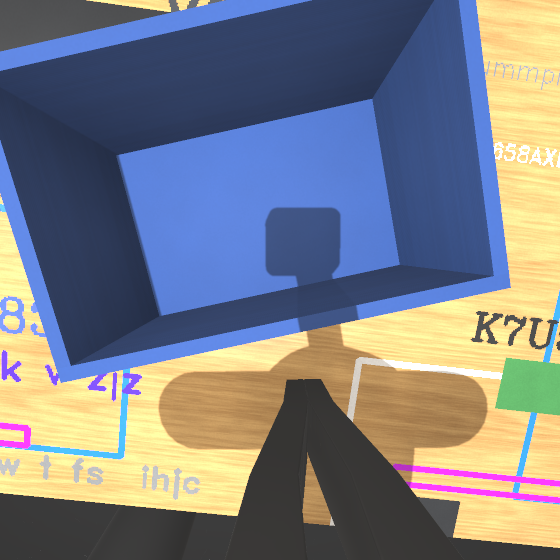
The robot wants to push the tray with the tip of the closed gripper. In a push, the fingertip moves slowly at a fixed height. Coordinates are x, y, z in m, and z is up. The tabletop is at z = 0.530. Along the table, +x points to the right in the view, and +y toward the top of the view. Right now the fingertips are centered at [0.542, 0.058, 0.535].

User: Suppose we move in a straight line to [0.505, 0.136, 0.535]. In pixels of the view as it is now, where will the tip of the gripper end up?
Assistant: [223, 239]

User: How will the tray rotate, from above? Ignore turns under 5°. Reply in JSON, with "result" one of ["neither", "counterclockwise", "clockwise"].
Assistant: {"result": "clockwise"}
